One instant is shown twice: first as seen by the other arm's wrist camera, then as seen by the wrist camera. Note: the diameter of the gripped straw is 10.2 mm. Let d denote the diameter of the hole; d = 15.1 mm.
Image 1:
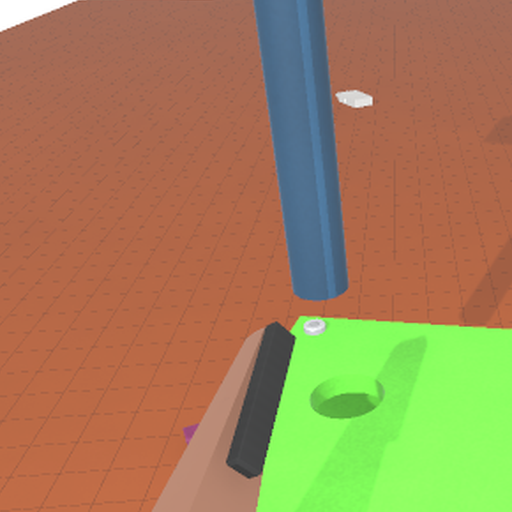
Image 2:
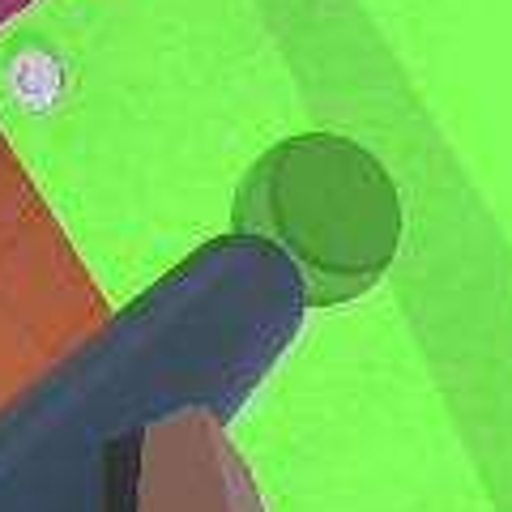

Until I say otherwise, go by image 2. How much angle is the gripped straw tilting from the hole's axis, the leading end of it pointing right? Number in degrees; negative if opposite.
-2
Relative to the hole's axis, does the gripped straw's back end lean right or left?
Right
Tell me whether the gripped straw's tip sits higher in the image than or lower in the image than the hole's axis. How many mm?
Lower, 2.2 mm
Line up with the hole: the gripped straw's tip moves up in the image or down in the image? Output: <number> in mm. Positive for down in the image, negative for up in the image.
-2.2
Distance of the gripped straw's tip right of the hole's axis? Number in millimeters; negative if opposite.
-1.0
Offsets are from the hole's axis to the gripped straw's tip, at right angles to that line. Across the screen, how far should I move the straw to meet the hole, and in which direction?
1.0 mm to the right
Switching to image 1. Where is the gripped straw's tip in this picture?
(320, 286)
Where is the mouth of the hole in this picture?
(347, 395)
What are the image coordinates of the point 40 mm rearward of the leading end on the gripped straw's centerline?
(295, 65)
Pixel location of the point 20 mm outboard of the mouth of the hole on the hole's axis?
(336, 310)
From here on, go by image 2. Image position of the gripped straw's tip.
(239, 299)
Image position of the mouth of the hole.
(314, 221)
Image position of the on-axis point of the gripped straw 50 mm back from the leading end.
(66, 476)
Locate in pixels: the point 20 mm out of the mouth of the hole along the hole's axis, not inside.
(268, 258)
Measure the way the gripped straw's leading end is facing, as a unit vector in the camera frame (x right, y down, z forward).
[0.26, -0.37, 0.89]
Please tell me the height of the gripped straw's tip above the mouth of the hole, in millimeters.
25.8 mm
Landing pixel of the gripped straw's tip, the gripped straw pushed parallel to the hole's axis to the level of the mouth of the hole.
(302, 245)
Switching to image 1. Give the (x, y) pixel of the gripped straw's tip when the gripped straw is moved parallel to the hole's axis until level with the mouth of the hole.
(335, 398)
